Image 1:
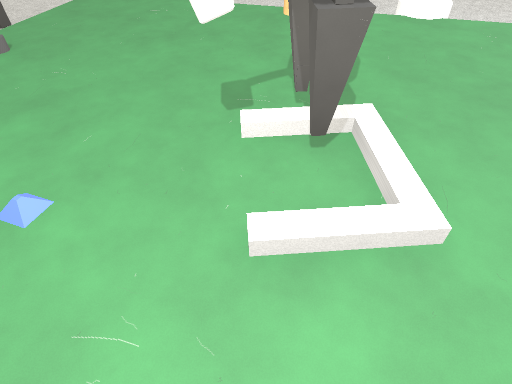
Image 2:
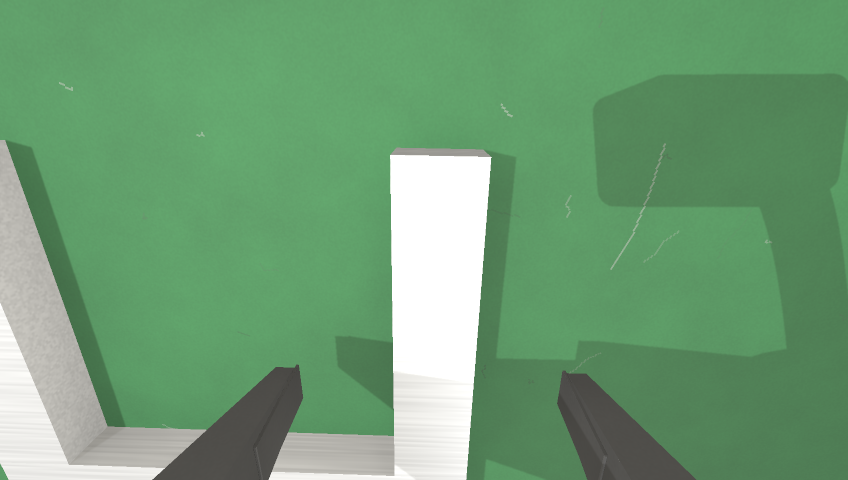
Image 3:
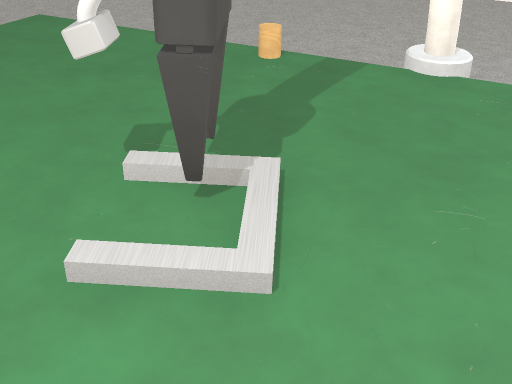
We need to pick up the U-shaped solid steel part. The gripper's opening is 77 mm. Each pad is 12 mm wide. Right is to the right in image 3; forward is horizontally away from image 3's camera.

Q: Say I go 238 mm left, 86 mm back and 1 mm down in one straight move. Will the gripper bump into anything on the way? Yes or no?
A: No
